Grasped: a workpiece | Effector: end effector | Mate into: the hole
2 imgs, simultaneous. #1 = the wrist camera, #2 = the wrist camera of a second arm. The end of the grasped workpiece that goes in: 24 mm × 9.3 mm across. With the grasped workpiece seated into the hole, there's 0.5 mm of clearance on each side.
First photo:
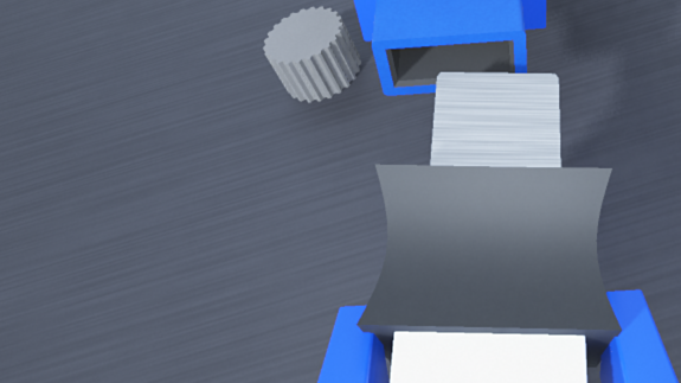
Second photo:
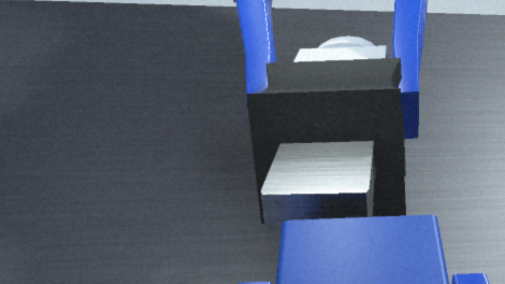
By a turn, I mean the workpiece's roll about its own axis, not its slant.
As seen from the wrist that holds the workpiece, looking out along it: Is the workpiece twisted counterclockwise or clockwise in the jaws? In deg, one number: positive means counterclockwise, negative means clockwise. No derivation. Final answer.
1

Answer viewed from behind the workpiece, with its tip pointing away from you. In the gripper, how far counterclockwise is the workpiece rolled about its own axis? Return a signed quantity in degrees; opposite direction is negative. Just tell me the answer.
1

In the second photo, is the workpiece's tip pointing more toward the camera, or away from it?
toward
